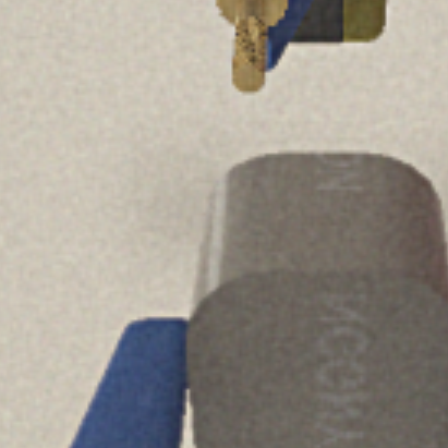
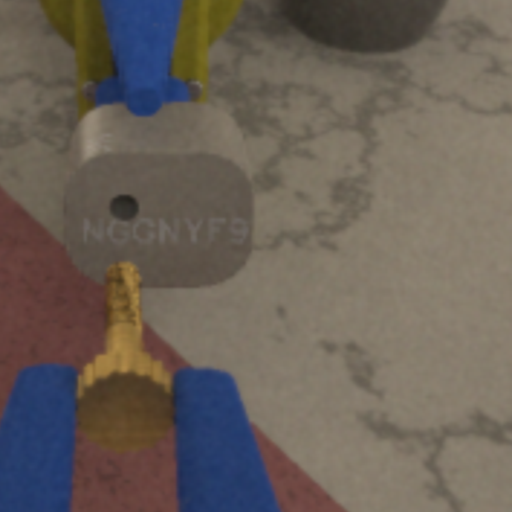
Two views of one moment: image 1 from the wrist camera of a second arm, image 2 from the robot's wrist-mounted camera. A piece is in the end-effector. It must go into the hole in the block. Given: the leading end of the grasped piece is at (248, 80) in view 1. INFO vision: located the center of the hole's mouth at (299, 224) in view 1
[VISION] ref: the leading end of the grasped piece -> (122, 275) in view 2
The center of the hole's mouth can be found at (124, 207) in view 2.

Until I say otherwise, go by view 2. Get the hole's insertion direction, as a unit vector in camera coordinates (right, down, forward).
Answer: [0.04, -0.39, 0.92]
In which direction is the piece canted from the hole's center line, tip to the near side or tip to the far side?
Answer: Far side
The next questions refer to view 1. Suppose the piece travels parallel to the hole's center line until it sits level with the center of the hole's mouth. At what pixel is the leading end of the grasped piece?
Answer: (232, 225)
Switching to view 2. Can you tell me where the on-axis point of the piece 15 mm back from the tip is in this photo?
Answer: (124, 355)
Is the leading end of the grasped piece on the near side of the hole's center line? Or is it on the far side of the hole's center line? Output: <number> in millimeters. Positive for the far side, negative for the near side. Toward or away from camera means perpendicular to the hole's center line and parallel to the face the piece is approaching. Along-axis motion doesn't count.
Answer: -6.3
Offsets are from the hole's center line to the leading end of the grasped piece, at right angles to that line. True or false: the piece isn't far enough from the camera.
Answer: True
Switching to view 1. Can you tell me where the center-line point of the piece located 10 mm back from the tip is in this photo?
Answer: (250, 38)
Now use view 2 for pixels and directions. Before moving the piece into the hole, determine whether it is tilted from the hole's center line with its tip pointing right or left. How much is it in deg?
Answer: Left, 1 degree
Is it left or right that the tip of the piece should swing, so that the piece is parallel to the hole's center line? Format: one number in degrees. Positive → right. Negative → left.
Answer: 1
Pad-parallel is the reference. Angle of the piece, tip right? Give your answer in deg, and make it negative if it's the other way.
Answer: -1
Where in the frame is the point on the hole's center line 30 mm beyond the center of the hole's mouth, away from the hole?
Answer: (121, 342)
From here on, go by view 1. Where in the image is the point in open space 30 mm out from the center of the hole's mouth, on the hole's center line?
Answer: (304, 61)
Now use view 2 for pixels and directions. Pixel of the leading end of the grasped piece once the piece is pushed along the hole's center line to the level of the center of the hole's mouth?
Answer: (124, 168)
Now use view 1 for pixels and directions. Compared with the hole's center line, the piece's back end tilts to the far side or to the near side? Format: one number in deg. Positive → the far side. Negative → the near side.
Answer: 1
